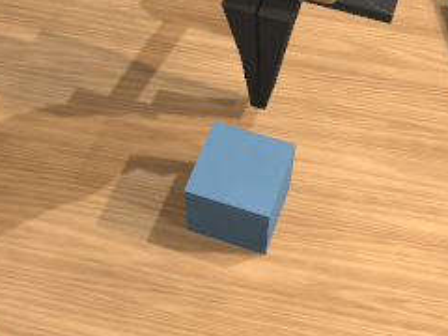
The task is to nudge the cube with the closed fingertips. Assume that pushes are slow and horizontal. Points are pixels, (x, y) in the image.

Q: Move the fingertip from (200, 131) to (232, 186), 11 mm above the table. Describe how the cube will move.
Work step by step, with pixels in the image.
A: In the image, it goes mostly down.
The center of mass is at (240, 188). Projected to the push's height, it's at (240, 198).
The push's line passes through the center of mass.
Pushing down, through the center of mass, slides it with almost no turn.
Answer: It slides along with almost no turn.
